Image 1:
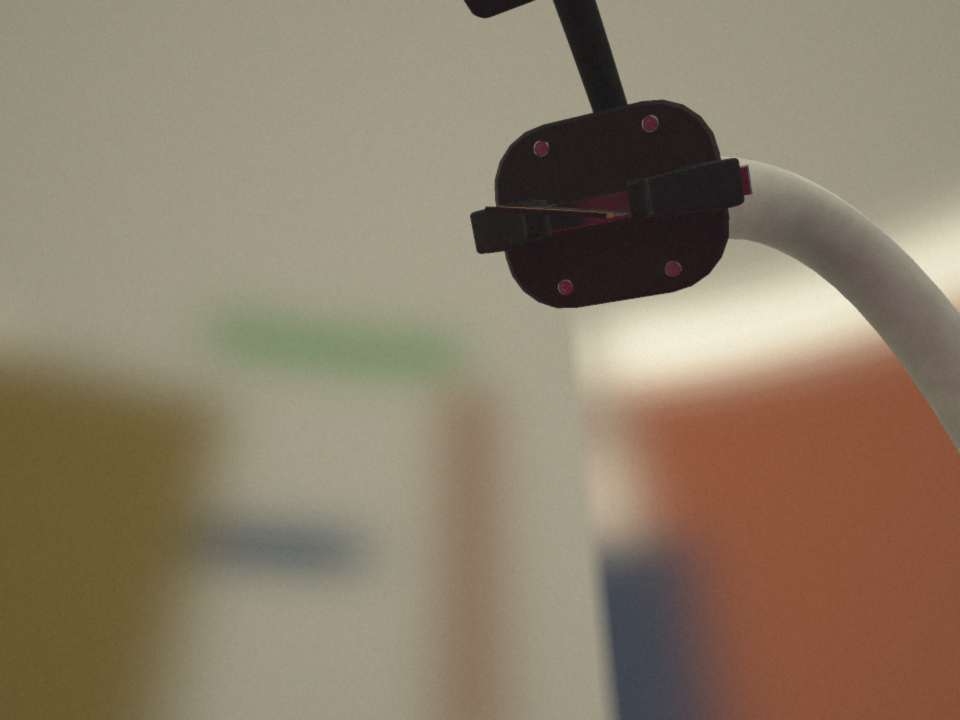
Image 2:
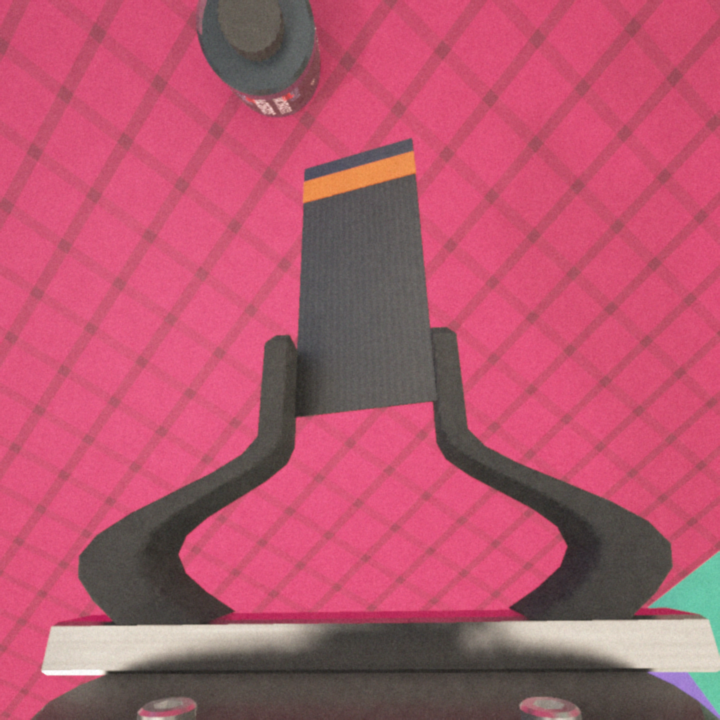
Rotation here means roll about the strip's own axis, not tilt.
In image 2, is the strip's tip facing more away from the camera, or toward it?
Away
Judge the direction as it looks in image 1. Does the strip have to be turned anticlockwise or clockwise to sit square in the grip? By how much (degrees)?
14 deg anticlockwise
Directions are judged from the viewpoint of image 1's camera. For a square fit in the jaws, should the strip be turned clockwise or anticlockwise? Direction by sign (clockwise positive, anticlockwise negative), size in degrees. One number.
-14
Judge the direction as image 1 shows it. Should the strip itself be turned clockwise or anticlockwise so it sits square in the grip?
Anticlockwise
